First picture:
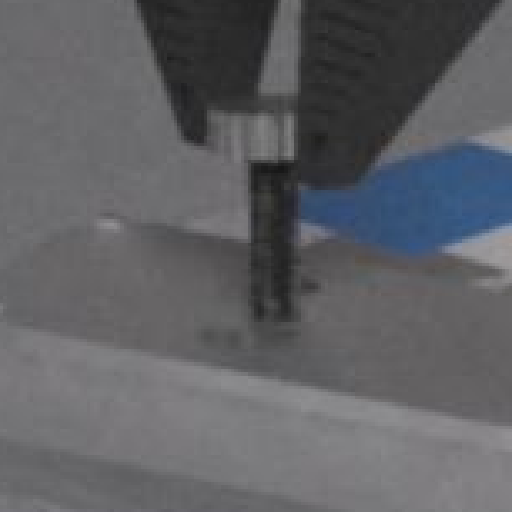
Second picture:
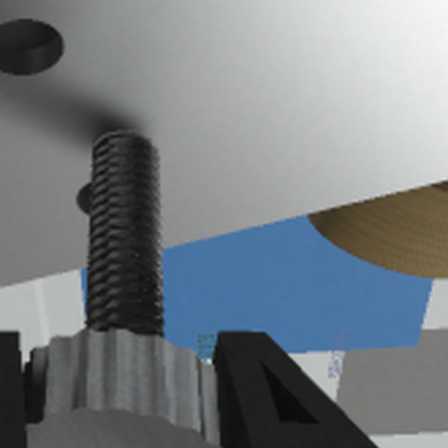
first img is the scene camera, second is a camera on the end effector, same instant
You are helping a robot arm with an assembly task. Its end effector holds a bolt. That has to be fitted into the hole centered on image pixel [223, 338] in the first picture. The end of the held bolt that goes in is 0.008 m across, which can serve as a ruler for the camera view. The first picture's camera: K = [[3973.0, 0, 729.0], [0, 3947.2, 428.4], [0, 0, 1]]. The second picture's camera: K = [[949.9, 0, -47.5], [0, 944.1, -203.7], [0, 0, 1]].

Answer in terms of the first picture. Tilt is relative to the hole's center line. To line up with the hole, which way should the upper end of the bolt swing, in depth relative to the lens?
Toward the lens
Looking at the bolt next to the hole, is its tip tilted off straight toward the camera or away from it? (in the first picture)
Its tip is tilted off toward the camera.
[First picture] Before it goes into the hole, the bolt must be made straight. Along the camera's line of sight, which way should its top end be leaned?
Toward the camera
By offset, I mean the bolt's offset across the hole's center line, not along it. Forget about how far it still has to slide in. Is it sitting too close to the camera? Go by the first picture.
No
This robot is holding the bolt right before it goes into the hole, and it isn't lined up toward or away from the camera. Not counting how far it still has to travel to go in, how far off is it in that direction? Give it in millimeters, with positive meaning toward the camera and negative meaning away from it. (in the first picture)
-7 mm
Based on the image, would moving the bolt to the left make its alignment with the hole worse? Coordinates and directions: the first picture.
No
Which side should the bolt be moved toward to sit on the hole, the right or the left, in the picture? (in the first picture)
left
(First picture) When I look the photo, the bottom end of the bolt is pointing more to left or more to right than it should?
right
